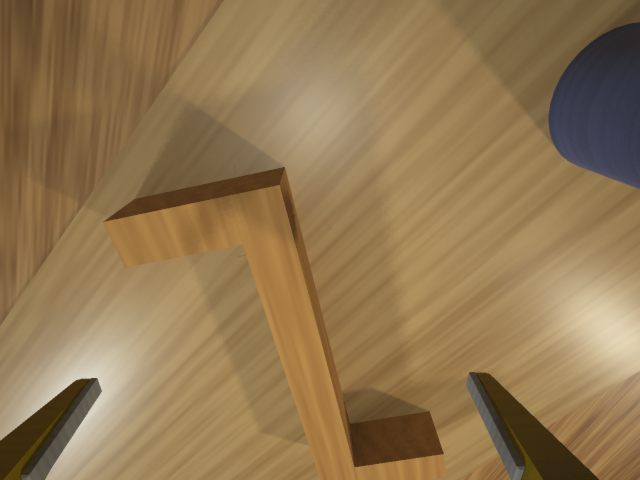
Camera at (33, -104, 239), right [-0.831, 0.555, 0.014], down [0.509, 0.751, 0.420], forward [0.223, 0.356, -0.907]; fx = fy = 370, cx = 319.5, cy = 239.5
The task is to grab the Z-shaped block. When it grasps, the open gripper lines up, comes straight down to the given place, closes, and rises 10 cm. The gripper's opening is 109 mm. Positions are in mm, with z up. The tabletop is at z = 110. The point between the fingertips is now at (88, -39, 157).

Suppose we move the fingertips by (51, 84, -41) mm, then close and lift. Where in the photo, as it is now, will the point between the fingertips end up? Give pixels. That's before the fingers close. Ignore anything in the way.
(306, 463)

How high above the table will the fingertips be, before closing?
6 mm

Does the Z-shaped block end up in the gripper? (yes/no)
no

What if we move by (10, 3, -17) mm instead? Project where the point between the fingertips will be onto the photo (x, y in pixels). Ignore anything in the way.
(269, 361)

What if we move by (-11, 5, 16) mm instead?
(324, 422)

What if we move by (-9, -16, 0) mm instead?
(277, 331)

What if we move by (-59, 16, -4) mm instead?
(485, 317)

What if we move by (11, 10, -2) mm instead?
(275, 409)

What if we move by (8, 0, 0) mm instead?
(263, 391)
